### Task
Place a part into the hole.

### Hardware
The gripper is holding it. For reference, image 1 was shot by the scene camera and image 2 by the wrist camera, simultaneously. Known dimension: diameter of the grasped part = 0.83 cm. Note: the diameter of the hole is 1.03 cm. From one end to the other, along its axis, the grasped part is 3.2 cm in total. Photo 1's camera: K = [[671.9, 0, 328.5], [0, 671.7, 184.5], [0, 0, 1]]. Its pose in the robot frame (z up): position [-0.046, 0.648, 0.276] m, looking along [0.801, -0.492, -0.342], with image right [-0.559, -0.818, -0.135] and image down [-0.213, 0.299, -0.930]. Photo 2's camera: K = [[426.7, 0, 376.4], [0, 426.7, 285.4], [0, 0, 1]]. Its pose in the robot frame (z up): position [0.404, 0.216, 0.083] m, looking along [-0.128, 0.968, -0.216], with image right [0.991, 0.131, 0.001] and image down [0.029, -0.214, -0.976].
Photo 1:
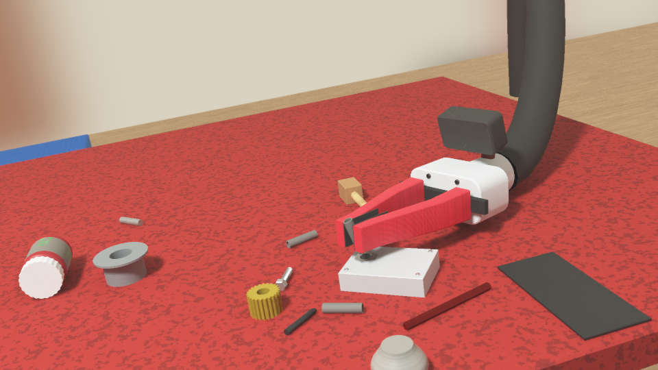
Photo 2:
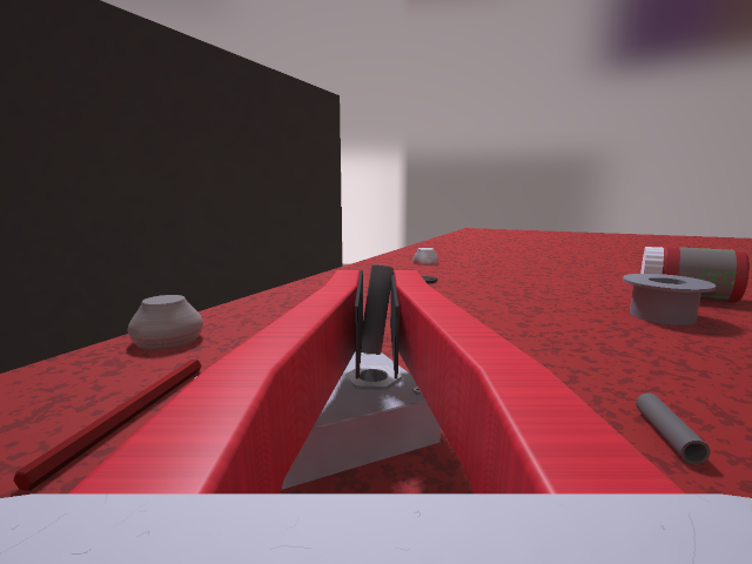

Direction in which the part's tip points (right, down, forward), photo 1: [0.41, 0.84, 0.37]
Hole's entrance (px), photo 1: (365, 256)
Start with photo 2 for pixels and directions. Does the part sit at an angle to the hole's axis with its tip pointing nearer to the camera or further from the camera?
Nearer
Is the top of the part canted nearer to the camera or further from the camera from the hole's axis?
Further
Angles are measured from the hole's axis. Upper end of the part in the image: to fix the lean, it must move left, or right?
left
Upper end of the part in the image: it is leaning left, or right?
right
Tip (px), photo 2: (370, 352)
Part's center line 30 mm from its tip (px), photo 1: (348, 222)
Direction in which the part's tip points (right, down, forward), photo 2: [-0.14, 0.99, -0.04]
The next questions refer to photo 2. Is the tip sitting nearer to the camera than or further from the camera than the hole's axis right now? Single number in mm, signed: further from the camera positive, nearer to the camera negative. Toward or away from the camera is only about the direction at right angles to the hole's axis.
4
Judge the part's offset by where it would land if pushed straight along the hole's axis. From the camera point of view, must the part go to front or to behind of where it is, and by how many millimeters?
To front, 4 mm
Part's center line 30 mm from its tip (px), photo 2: (381, 271)
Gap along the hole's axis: 7 mm
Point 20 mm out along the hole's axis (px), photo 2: (373, 321)
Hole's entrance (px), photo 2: (373, 375)
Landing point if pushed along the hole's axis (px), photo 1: (363, 258)
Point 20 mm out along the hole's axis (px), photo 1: (363, 235)
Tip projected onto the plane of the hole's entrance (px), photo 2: (370, 370)
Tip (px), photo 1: (362, 251)
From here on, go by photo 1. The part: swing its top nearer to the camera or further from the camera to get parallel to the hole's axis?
Further
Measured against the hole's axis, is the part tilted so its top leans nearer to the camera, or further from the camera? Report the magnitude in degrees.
Nearer, 3.4°
